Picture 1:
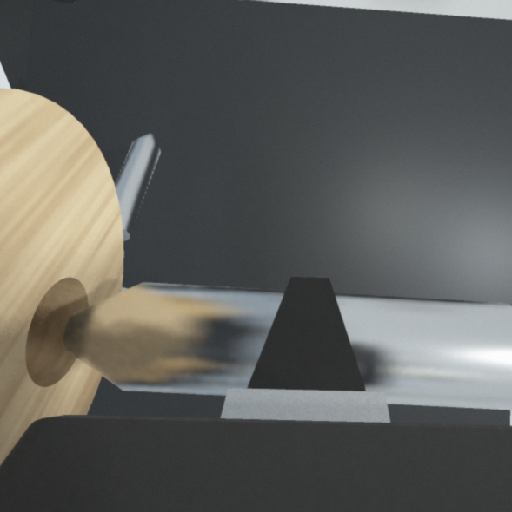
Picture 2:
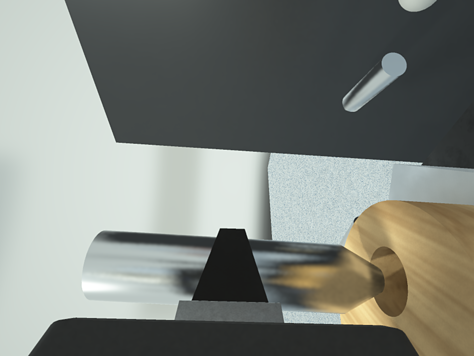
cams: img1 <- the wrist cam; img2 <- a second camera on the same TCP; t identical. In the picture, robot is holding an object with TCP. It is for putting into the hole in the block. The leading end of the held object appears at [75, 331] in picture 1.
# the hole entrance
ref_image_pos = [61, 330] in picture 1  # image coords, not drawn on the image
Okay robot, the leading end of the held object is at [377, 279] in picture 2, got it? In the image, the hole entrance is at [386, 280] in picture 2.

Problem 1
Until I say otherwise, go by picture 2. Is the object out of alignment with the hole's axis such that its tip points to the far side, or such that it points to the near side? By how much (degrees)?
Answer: 0°

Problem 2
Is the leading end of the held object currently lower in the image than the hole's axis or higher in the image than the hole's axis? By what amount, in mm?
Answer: 0.1 mm lower
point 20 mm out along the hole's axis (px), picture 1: [126, 333]
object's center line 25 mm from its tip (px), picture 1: [156, 335]
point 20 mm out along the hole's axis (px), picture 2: [345, 277]
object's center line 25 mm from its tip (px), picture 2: [327, 276]
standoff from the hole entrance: 4.3 mm
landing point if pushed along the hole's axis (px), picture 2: [386, 280]
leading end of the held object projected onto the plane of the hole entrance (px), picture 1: [60, 330]
